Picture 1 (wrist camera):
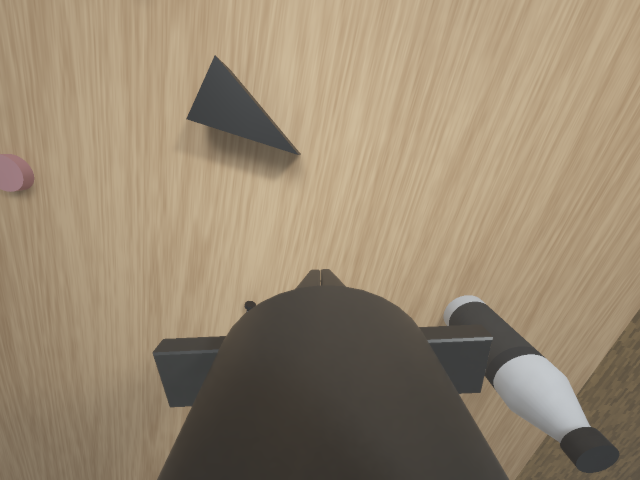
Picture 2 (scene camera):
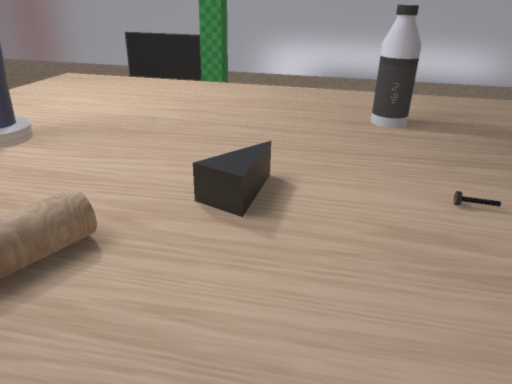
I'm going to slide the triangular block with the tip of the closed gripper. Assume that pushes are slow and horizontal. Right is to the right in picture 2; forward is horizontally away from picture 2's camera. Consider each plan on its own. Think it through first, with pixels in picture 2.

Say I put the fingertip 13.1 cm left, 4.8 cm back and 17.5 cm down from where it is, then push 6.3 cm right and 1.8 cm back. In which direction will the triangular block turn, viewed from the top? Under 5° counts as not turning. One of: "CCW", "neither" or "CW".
Center of mass: [237, 177]
Path: [195, 168] to [255, 176]
Looking along the push, its line passes 1.2 cm left of the center of mass.
Pushing on the left turns it clockwise.
Answer: CW

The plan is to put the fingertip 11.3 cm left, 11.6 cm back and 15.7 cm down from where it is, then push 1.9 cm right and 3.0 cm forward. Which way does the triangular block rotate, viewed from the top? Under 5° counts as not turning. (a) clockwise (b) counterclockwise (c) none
Center of mass: [237, 177]
Path: [205, 180] to [228, 167]
The line of the push goes through the center of mass.
That leaves almost no lever to turn it.
Answer: c
